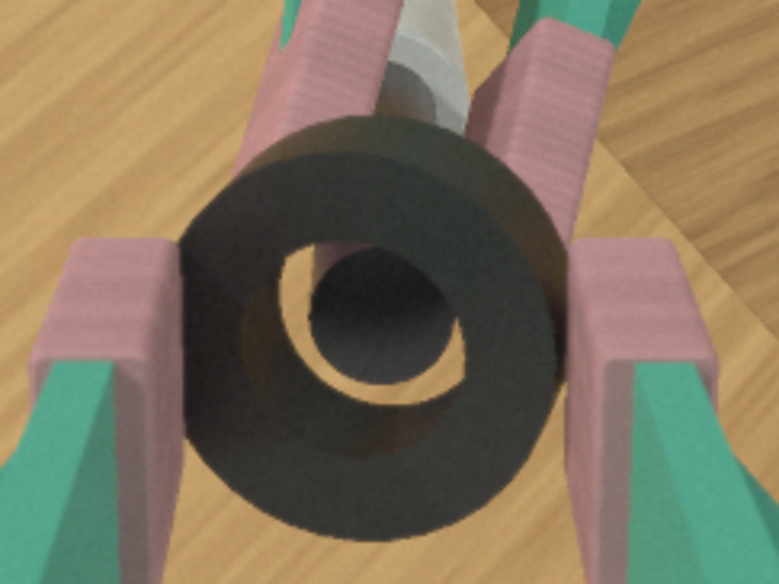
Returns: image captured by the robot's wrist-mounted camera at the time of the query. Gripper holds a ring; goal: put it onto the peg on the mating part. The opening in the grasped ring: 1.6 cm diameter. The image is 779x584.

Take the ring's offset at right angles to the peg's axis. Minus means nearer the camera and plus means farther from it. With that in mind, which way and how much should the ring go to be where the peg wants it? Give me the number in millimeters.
+6 mm

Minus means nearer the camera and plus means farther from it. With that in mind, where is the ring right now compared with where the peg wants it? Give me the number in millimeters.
-6 mm

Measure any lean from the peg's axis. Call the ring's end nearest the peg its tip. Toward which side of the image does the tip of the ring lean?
Right

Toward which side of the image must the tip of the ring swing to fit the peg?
Left

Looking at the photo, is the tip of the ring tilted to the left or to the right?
To the right.
